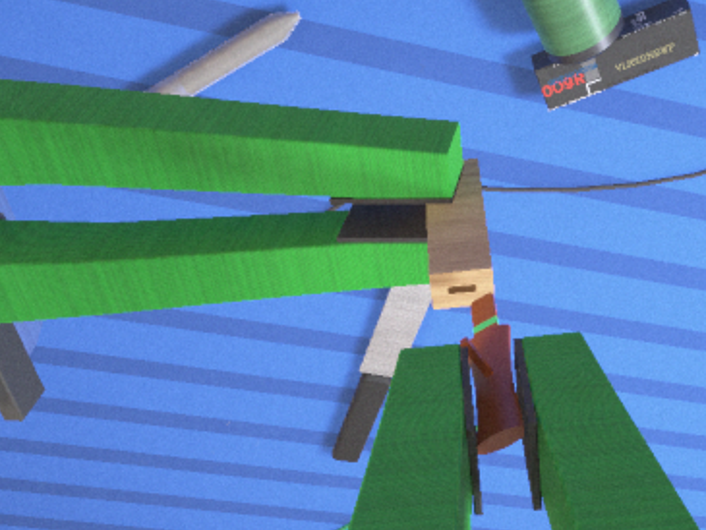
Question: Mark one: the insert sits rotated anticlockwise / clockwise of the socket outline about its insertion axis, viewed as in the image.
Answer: anticlockwise
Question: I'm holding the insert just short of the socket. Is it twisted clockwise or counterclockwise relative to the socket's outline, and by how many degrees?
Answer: Counterclockwise, 27 degrees.
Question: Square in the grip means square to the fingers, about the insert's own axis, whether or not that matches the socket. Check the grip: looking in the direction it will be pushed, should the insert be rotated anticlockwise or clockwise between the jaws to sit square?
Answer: It should be rotated clockwise between the jaws.
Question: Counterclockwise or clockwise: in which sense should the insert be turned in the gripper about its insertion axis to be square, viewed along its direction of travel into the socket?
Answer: Clockwise
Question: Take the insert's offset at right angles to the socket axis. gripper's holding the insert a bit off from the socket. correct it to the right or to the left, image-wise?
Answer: to the left
